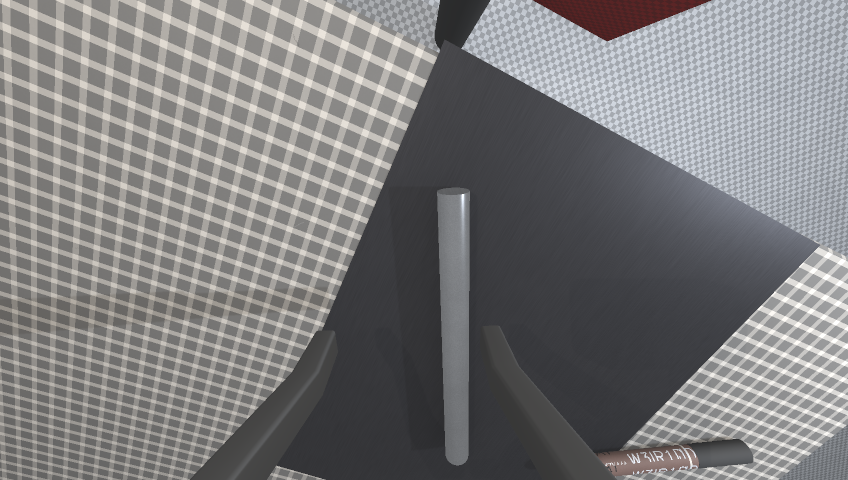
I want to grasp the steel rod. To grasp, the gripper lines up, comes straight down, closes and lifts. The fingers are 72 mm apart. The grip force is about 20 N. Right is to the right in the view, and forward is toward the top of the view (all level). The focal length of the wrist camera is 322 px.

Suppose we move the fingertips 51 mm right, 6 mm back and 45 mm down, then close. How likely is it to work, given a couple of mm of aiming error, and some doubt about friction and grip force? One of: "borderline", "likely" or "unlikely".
unlikely
